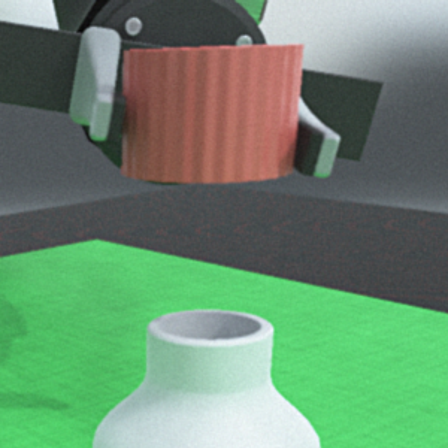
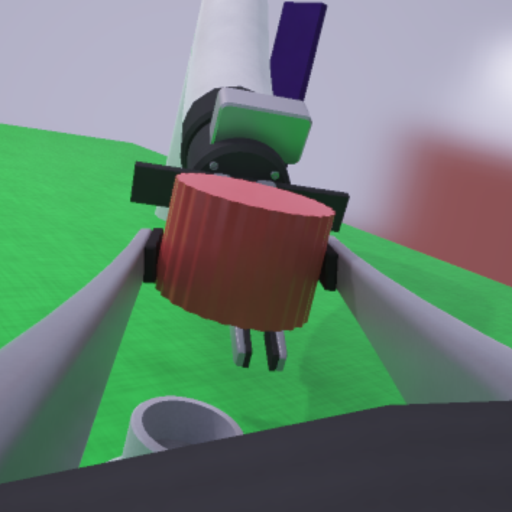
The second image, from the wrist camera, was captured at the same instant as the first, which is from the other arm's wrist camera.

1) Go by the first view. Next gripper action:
Shift the grasped lid 2.0 mm right and 0.8 mm toward the camera. Then slide it straight on.
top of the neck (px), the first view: (209, 325)
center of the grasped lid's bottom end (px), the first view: (206, 171)
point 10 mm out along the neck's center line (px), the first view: (211, 279)
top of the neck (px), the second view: (189, 427)
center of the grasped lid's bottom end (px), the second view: (230, 296)
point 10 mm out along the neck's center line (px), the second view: (199, 386)
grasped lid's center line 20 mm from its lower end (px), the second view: (251, 208)
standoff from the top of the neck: 32.2 mm
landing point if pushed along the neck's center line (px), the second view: (197, 431)
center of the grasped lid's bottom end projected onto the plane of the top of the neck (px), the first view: (200, 324)
